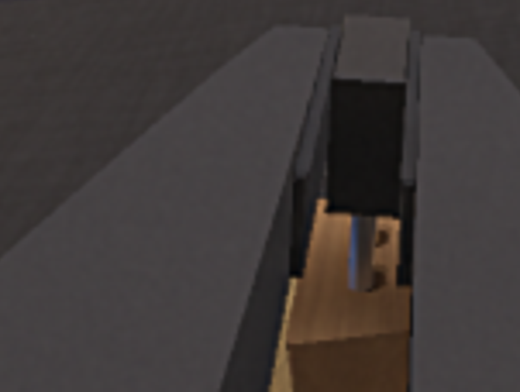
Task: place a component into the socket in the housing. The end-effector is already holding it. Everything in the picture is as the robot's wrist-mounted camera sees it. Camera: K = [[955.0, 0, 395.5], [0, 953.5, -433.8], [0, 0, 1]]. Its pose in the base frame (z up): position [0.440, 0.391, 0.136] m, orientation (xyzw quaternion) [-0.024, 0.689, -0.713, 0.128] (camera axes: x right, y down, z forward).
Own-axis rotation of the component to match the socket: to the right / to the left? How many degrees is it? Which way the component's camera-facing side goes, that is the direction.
0°
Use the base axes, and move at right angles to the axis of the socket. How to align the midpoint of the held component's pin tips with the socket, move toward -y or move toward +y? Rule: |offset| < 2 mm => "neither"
-y
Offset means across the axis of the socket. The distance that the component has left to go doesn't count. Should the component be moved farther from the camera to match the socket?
Yes
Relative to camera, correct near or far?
Far
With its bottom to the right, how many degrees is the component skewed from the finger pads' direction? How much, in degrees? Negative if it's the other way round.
0
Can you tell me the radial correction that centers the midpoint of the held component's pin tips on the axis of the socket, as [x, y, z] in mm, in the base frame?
[-0.1, -3.5, 0.0]
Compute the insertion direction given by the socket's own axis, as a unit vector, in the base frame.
[0.00, 0.00, -1.00]
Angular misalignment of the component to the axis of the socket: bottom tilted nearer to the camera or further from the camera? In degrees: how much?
2° further
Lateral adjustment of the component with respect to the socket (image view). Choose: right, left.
Right
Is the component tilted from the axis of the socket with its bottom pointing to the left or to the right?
Left
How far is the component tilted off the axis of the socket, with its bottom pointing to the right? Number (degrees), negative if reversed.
-11
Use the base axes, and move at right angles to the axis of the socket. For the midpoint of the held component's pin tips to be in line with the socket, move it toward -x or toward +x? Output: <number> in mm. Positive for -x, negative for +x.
0
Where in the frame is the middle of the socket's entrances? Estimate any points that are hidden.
(372, 256)
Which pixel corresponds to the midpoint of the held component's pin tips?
(362, 260)
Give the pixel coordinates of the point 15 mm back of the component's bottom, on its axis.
(369, 139)
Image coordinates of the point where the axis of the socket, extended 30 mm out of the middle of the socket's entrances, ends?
(340, 23)
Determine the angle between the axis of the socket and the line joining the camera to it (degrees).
58
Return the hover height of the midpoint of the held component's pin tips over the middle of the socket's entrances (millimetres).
2
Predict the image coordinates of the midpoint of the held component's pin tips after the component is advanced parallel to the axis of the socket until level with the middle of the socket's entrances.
(365, 275)
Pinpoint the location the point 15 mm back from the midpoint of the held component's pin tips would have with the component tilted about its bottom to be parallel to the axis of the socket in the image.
(346, 139)
